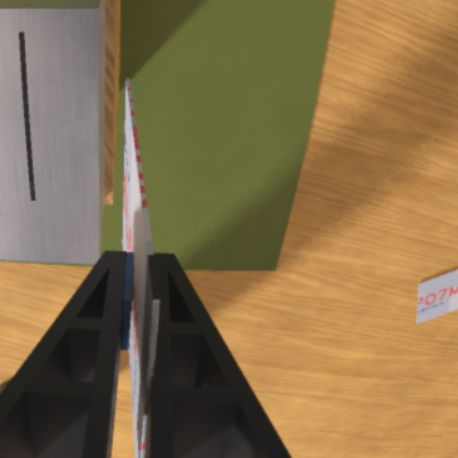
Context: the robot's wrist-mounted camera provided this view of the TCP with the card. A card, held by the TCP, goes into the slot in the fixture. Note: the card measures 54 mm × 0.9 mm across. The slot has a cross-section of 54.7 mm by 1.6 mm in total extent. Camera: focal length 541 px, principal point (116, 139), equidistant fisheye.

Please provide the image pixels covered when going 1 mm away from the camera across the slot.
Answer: 3.1
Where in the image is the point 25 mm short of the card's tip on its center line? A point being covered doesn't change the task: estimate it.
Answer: (129, 214)
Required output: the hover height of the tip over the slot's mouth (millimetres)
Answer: 4.1 mm
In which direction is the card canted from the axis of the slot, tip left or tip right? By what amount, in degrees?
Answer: Left, 2°
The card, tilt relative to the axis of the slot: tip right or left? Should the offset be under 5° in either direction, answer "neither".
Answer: neither
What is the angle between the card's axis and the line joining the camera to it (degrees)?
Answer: 29°
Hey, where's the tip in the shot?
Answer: (125, 166)
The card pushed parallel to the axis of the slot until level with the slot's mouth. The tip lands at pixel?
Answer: (125, 159)
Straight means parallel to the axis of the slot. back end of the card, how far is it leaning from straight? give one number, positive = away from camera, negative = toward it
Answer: -3°
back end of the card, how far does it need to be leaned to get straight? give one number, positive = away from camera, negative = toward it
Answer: +3°
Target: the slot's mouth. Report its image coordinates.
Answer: (27, 122)
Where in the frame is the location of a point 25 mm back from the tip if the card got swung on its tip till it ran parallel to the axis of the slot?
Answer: (124, 218)
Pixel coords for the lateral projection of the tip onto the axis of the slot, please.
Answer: (24, 129)
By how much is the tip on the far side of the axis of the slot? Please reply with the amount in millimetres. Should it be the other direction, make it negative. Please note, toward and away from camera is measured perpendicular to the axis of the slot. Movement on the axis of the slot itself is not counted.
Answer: 5.8
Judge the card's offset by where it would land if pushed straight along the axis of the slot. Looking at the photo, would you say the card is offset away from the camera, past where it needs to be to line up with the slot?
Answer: Yes
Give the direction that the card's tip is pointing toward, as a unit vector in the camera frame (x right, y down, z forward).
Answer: [-0.03, -0.43, 0.90]
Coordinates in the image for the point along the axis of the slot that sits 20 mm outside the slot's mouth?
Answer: (13, 157)
